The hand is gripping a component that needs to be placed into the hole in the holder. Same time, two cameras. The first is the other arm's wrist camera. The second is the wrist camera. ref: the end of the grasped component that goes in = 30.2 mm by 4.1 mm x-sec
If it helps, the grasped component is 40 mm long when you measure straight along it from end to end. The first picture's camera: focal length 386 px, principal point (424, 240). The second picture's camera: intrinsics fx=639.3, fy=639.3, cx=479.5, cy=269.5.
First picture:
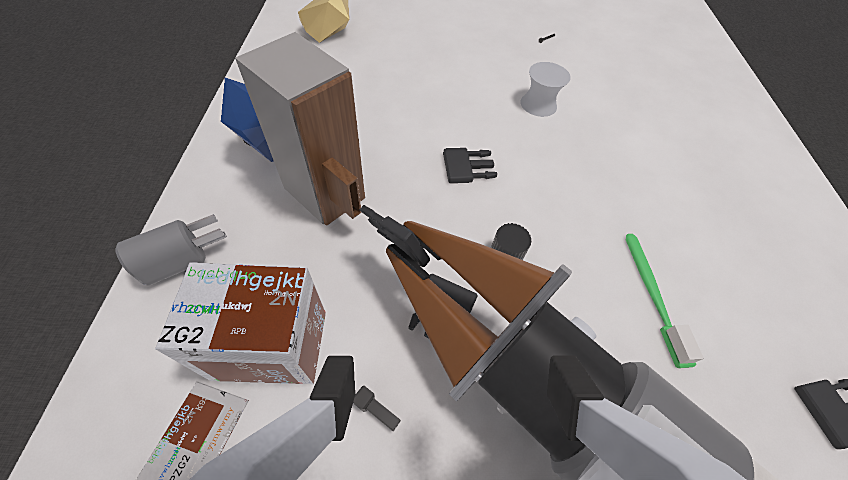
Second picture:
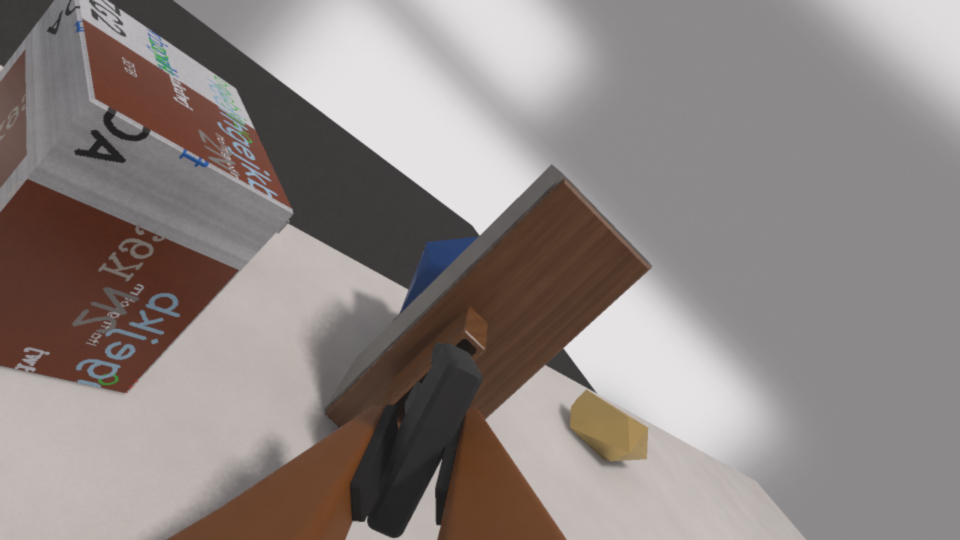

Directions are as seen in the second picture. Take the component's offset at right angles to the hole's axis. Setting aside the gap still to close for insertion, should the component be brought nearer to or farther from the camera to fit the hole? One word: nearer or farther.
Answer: farther

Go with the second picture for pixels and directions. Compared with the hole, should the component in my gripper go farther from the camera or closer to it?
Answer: It should go farther from the camera.

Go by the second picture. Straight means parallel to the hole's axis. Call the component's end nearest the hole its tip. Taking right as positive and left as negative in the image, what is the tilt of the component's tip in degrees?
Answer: -6°

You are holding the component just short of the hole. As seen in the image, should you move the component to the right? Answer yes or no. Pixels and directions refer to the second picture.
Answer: Yes

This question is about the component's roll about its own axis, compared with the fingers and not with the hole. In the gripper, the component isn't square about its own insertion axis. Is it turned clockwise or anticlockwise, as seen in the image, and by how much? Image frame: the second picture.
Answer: clockwise, 27°

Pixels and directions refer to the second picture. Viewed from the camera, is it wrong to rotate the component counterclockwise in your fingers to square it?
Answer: No

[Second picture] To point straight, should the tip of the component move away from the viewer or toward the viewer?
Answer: toward

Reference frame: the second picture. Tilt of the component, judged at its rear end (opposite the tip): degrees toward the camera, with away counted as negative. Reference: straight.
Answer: 12°

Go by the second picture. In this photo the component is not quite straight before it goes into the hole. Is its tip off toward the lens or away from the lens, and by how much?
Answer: Away from the lens, 12°

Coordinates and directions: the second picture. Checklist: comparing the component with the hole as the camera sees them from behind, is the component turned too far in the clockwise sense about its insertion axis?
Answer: No
